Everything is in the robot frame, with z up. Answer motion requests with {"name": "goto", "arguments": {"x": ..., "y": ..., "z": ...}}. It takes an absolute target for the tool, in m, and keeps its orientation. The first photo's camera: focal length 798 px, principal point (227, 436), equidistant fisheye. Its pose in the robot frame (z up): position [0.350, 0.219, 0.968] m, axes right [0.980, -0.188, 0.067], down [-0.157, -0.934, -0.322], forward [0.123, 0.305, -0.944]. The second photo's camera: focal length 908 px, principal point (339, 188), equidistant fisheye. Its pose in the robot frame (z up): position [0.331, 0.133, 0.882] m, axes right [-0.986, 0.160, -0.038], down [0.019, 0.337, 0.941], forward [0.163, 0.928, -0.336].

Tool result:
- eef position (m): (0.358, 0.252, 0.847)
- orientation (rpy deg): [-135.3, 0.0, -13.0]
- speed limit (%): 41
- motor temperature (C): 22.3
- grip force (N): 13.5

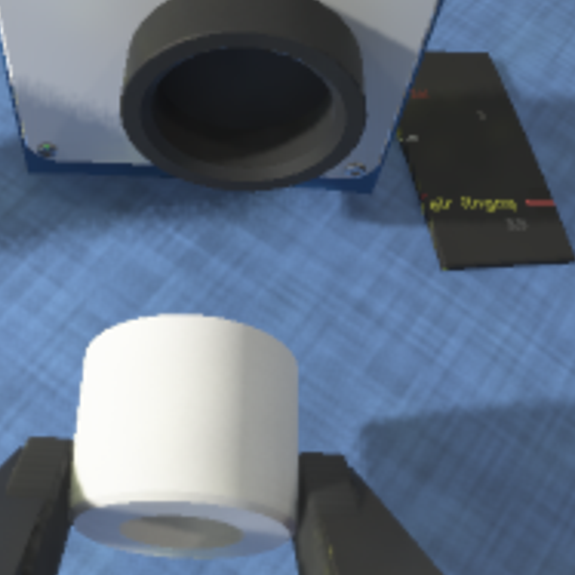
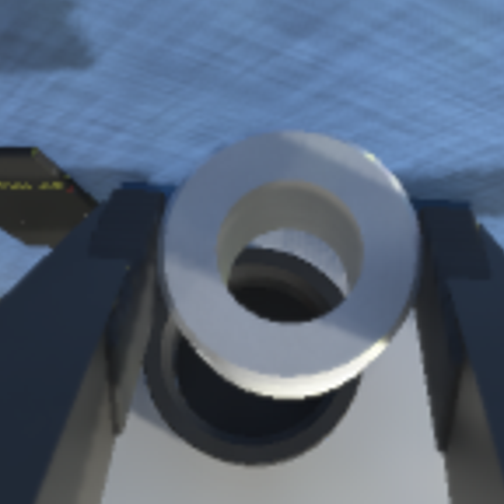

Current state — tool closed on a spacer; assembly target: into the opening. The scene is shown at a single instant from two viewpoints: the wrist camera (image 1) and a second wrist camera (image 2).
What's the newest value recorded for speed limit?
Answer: 41%
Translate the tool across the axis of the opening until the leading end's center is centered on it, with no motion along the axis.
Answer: {"name": "goto", "arguments": {"x": 0.364, "y": 0.250, "z": 0.850}}
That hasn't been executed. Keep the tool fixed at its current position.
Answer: {"name": "goto", "arguments": {"x": 0.358, "y": 0.252, "z": 0.847}}
